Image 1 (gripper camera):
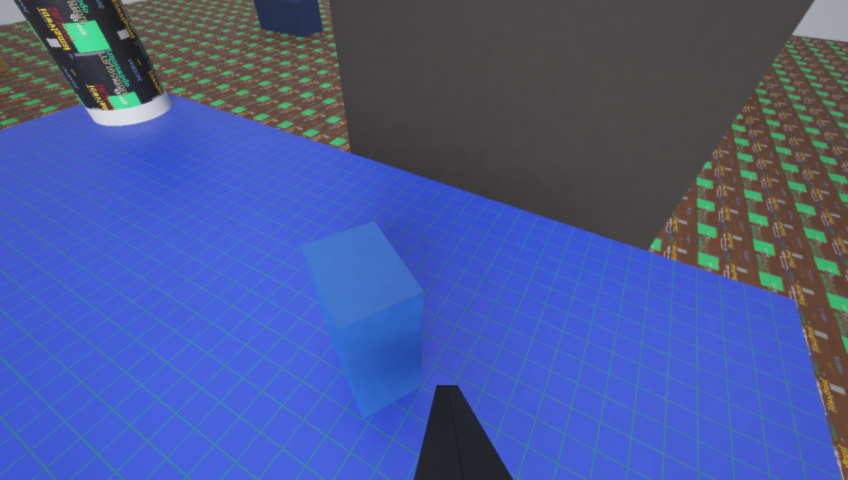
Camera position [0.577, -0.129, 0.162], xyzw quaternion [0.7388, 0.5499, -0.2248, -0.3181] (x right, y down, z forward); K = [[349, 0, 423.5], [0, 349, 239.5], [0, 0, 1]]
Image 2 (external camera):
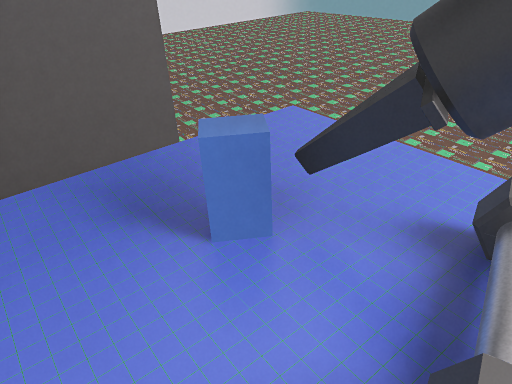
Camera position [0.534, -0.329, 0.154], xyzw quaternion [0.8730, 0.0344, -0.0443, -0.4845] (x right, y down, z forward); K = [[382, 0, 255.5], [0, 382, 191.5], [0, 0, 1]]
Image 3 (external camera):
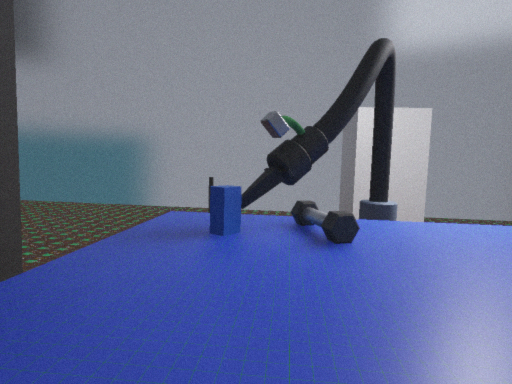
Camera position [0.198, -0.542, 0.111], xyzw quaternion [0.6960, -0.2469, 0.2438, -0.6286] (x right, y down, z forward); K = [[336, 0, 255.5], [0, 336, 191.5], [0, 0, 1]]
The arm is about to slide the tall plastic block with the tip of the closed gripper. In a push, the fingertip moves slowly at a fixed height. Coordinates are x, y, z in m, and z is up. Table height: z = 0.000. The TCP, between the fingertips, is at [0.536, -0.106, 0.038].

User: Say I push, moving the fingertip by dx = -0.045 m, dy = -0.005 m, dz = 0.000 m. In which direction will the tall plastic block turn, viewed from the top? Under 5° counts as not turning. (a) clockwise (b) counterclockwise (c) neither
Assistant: b
